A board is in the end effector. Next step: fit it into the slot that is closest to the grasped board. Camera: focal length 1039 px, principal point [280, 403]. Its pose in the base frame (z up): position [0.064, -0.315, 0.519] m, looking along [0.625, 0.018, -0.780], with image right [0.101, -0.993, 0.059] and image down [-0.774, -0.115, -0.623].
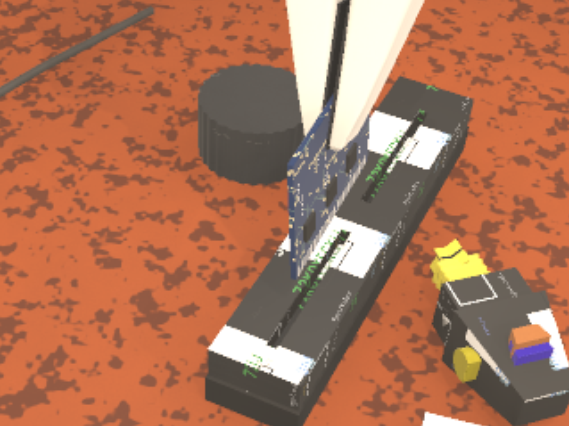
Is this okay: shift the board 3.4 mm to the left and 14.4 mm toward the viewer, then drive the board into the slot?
No. Tilt the board's tail end 5° to the right and 5° away from the viewer, pivoting on its leading end. Then make that move, and slide it straight in.

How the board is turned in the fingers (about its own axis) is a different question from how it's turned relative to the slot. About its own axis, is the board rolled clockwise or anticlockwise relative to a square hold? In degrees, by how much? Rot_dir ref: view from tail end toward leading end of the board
0°

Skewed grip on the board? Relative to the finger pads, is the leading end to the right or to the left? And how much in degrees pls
0°

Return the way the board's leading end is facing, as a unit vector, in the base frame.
[0.09, -0.08, -0.99]

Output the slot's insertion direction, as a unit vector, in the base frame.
[0.00, 0.00, -1.00]

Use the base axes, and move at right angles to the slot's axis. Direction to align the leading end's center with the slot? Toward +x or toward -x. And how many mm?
14.4 mm -x

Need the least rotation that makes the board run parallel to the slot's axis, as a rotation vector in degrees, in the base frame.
[5, 5, 0]

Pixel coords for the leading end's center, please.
[330, 217]

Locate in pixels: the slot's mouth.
[310, 285]

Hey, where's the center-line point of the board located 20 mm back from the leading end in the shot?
[331, 164]

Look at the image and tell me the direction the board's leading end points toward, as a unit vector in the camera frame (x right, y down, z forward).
[0.03, 0.56, 0.83]

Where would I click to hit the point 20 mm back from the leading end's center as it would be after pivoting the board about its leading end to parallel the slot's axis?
[338, 159]

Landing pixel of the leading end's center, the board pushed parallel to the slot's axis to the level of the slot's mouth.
[326, 252]
